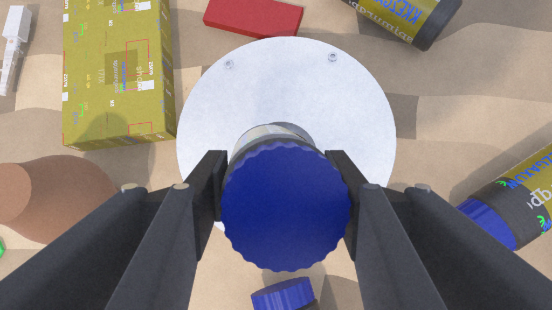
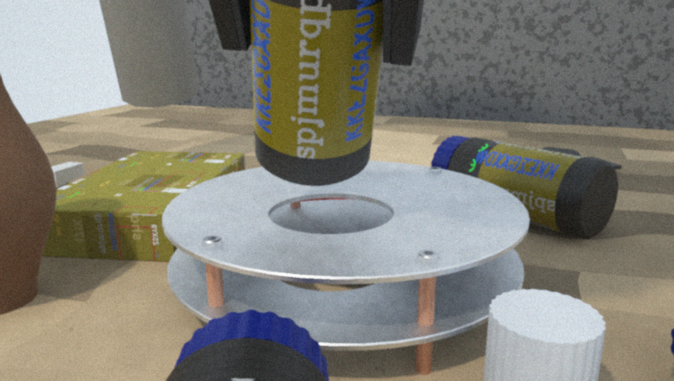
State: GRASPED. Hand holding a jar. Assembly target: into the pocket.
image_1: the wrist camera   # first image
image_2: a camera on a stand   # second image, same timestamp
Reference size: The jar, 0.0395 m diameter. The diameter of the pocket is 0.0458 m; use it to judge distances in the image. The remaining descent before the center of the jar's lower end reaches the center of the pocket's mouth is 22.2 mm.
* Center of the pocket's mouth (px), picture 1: [280, 157]
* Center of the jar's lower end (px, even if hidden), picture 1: [268, 159]
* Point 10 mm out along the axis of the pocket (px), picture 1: [278, 154]
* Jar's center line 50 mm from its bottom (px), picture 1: [275, 179]
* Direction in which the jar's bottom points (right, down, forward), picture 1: [-0.08, -0.14, 0.99]
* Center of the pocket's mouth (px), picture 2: [331, 211]
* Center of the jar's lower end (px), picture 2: [312, 154]
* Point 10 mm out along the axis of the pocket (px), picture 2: [330, 185]
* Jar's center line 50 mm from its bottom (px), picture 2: [318, 13]
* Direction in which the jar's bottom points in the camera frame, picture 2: [-0.06, 0.79, 0.61]
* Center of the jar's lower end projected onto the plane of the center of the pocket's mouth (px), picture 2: [313, 215]
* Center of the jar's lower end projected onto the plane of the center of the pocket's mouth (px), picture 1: [271, 166]
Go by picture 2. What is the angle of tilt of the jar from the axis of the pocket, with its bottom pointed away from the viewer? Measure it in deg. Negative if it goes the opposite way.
21
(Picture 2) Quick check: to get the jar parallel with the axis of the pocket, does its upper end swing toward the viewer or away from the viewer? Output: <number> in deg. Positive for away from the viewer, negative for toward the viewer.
21
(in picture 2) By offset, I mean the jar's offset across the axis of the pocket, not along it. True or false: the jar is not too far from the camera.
True
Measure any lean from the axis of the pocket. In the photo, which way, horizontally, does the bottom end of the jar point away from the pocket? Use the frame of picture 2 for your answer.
Left
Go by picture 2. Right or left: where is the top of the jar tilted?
right
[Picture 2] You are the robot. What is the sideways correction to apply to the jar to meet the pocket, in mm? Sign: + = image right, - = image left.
+6 mm
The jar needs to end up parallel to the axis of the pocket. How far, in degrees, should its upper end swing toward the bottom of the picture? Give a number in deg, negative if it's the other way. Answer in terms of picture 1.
-20
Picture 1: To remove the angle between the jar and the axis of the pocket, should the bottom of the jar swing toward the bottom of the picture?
Yes
